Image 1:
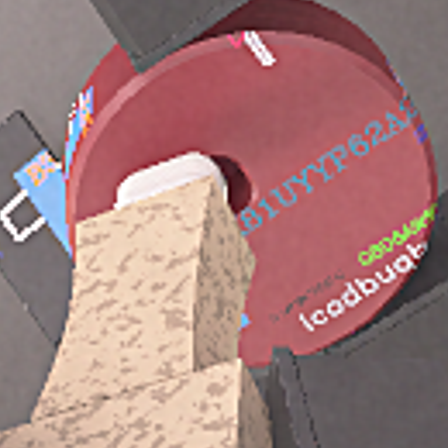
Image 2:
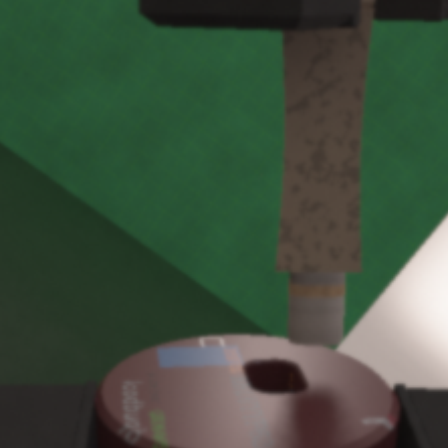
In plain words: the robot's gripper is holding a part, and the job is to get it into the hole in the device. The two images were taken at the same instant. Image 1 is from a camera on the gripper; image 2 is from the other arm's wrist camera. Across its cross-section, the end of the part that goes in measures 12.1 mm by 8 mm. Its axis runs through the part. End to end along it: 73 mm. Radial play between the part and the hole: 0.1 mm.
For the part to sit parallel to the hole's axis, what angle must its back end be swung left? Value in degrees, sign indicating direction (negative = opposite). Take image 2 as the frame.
-2
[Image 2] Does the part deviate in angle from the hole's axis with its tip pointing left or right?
Right
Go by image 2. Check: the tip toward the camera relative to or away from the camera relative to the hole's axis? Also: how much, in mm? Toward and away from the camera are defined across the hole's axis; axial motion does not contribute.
1.6 mm away
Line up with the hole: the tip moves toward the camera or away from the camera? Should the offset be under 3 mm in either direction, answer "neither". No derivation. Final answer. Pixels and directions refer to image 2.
neither
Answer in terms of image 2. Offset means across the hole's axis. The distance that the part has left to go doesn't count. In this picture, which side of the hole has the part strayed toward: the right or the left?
It has strayed toward the right.
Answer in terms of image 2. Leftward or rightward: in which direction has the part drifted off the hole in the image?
Rightward
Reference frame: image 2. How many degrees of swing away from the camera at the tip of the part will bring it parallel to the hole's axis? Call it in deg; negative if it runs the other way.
10
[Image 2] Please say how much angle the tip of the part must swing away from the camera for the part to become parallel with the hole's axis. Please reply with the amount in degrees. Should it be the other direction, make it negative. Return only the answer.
10
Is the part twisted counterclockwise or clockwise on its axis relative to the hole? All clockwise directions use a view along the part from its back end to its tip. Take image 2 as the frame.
Clockwise
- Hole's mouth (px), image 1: (200, 203)
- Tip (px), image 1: (173, 191)
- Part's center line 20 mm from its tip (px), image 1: (159, 290)
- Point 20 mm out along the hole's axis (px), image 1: (217, 283)
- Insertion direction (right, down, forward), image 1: [0.01, -0.54, 0.84]
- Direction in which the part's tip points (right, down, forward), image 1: [0.15, -0.62, 0.77]
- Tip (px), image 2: (314, 337)
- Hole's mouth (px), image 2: (274, 375)
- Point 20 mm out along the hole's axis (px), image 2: (281, 247)
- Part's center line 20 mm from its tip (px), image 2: (318, 202)
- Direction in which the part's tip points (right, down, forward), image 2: [0.01, 0.97, 0.25]
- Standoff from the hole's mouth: 5.8 mm
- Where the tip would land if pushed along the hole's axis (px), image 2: (311, 373)
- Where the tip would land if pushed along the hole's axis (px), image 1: (169, 169)
